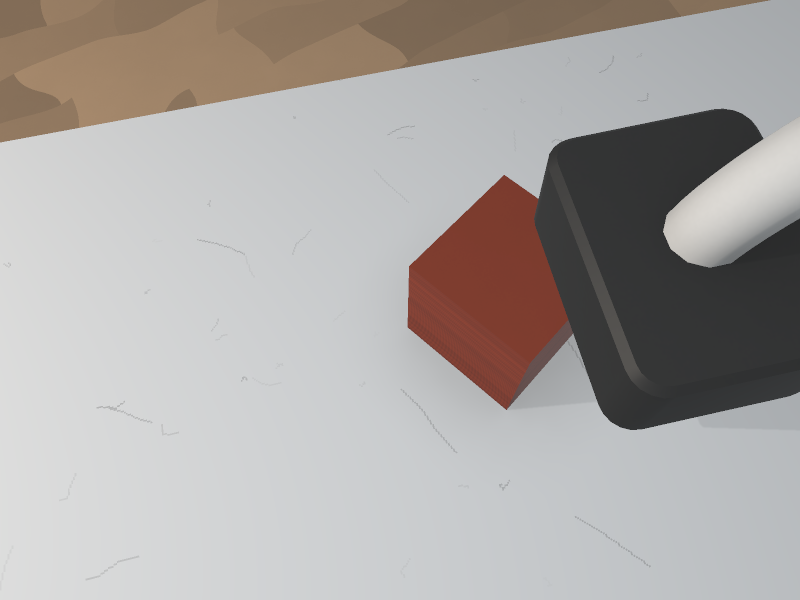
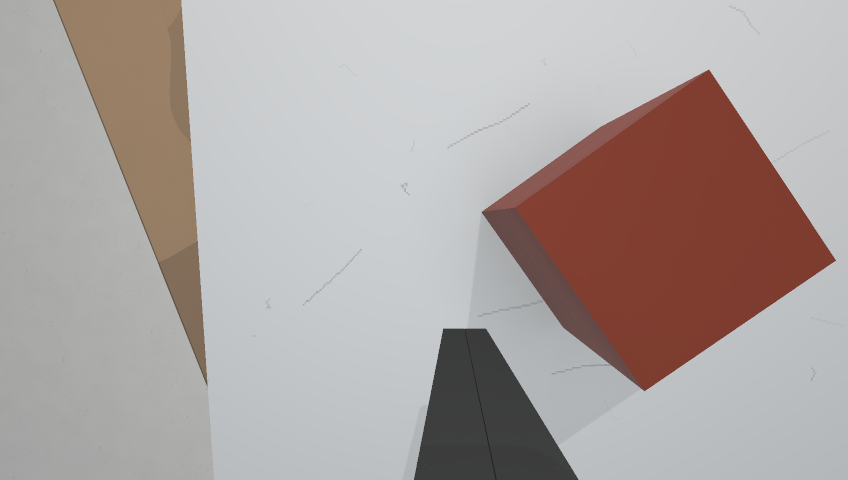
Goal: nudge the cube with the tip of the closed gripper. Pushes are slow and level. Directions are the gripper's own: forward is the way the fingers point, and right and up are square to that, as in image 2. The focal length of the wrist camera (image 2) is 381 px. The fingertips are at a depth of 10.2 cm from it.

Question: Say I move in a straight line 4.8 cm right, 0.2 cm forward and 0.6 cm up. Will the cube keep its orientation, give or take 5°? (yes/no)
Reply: no

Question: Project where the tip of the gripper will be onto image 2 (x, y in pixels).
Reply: [643, 325]

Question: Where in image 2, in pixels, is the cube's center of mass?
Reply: [617, 230]

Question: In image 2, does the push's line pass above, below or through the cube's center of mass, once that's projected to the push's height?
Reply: Below it

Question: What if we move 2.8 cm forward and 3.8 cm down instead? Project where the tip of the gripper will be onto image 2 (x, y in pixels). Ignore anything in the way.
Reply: [452, 381]

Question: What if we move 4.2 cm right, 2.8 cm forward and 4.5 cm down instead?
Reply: [563, 395]
